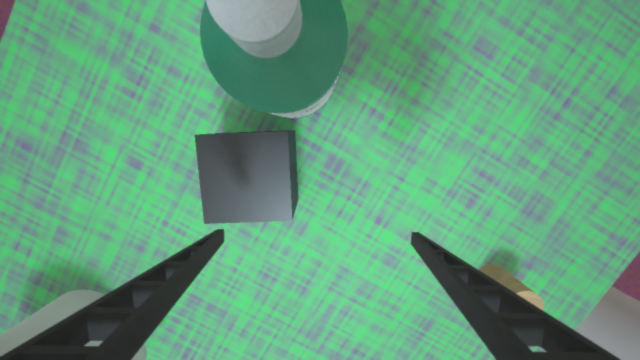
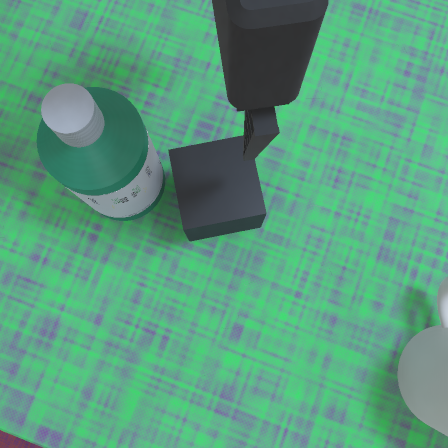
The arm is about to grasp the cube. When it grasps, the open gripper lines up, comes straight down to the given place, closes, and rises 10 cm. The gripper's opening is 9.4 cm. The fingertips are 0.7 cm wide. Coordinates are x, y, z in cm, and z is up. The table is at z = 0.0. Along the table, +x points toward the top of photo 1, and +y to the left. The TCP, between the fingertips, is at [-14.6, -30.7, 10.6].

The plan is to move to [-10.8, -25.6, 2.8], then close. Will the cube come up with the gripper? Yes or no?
Yes

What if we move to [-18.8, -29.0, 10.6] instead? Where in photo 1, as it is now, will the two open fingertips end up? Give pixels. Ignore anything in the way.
[197, 310] and [375, 313]

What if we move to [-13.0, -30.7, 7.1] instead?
[241, 188] and [394, 190]

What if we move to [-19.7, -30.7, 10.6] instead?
[229, 326] and [405, 328]

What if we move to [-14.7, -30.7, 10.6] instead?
[224, 237] and [410, 240]
